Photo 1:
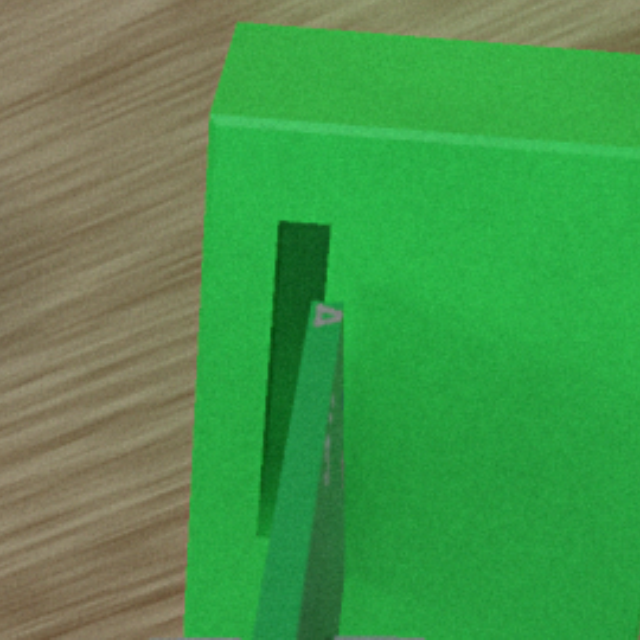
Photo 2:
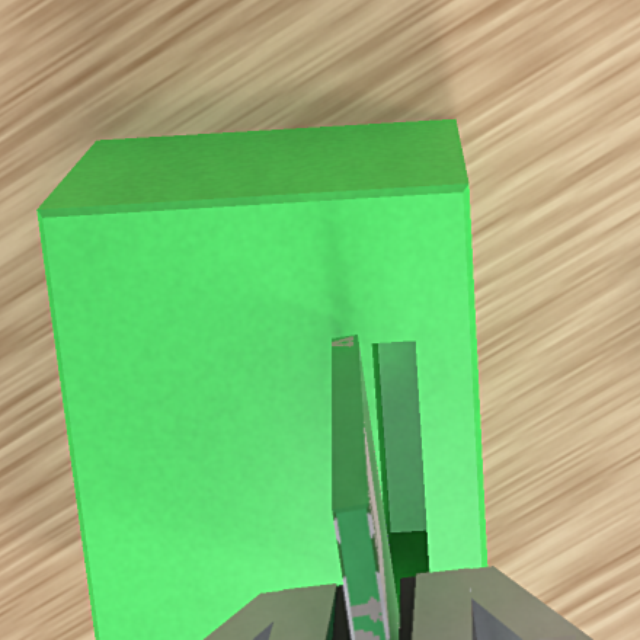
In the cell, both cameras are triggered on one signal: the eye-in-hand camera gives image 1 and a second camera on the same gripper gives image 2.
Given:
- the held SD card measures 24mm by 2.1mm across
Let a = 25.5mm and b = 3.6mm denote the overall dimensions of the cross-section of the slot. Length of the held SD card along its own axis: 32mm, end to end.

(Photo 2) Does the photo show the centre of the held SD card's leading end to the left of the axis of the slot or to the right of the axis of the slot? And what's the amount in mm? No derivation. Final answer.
3.1 mm left
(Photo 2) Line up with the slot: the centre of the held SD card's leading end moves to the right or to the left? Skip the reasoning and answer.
Right
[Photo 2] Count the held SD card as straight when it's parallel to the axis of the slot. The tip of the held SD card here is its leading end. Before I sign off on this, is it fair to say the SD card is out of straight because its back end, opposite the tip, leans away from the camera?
No
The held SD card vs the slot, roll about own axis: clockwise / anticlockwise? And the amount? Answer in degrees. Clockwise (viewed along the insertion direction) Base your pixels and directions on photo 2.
4° anticlockwise
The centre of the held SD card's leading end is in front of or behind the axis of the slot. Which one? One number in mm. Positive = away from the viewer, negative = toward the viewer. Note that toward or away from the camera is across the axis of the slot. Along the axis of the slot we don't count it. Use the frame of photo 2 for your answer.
-2.3
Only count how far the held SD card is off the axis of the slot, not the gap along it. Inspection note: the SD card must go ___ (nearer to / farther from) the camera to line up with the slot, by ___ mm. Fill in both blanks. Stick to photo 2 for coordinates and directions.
Farther from, 2.3 mm
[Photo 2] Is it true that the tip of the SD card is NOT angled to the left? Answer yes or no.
no
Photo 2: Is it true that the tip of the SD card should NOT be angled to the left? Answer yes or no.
yes
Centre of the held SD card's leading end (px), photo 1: (329, 445)
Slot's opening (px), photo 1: (292, 387)
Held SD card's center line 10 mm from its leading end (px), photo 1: (315, 549)
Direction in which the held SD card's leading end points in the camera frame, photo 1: [0.08, -0.44, 0.89]
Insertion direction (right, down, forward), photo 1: [0.01, -0.34, 0.94]
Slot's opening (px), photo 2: (402, 482)
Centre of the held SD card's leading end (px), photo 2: (365, 477)
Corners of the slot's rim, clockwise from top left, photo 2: (371, 343), (415, 340), (432, 612), (390, 615)
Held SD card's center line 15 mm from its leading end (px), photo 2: (371, 565)
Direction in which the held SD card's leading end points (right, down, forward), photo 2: [-0.08, -0.12, 0.99]
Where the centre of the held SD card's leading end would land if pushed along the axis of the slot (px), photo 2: (366, 457)
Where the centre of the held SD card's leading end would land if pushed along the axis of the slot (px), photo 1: (330, 420)
